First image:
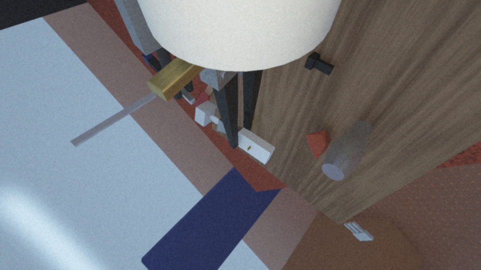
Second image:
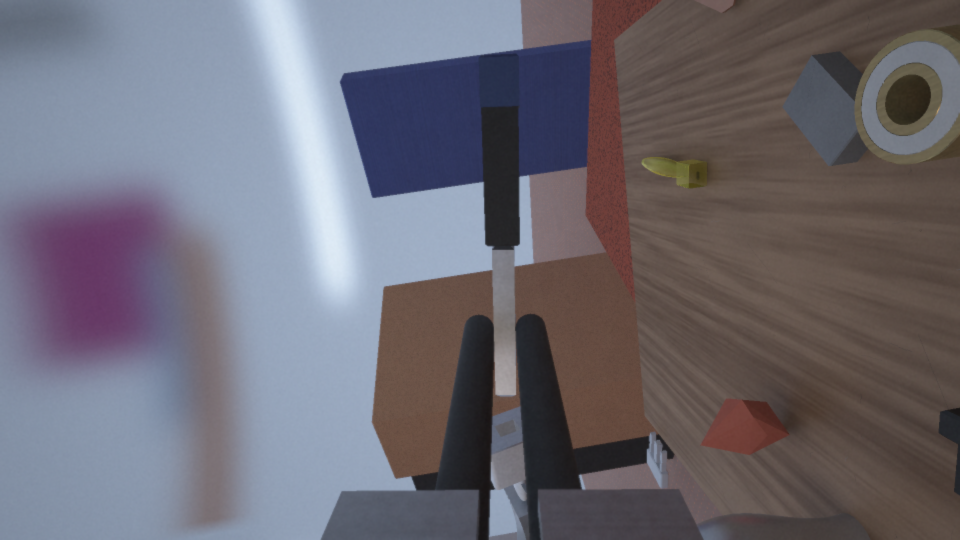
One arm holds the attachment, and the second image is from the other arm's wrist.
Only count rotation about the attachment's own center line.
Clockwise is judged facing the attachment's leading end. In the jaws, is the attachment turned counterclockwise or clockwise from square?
Counterclockwise
